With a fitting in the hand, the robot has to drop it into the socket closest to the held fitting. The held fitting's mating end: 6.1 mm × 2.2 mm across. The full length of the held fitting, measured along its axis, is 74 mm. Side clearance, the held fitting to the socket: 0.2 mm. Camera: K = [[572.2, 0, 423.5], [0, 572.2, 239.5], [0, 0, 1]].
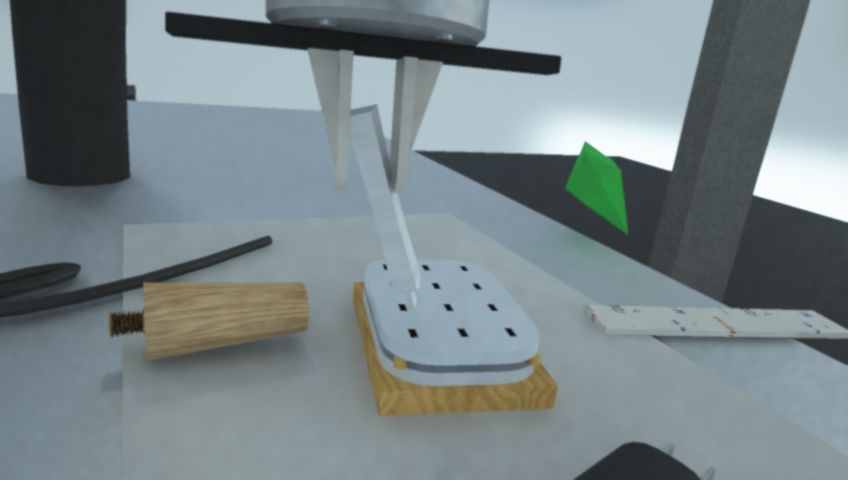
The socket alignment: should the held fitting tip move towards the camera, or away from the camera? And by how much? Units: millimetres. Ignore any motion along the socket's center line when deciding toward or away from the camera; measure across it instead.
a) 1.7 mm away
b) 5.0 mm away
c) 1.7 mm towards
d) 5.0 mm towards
d
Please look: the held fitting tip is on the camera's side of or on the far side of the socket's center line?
Far side
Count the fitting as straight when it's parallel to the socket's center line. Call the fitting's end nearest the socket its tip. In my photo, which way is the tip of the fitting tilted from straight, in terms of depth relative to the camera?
Away from the camera
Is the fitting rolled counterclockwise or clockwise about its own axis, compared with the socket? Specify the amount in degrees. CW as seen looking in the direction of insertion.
Can't tell exactly from this view: somewhere between 29.0° clockwise and 0.0°. A closer look or another angle would help.
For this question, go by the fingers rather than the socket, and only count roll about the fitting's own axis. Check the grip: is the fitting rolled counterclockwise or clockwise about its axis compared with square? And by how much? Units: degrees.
Hard to tell from this view: probably between 37.0° clockwise and 7.0° clockwise. A closer look or another angle would help.
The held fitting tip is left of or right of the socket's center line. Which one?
Left
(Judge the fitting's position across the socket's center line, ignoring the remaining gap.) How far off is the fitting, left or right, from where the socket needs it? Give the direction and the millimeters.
1.2 mm left
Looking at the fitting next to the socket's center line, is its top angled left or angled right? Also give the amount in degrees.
Left, 18.6°
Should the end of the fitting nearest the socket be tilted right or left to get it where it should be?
left
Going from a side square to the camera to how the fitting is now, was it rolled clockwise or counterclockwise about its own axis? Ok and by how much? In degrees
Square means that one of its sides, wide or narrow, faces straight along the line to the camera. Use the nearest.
Unclear from this view: somewhere between 29.0° clockwise and 0.0°. A closer look or another angle would help.
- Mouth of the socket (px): (413, 333)
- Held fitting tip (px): (412, 304)
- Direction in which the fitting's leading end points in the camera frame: [0.22, 0.89, 0.39]
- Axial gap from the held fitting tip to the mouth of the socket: 9.1 mm
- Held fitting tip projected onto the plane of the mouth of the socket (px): (410, 326)
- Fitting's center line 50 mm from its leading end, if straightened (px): (427, 173)
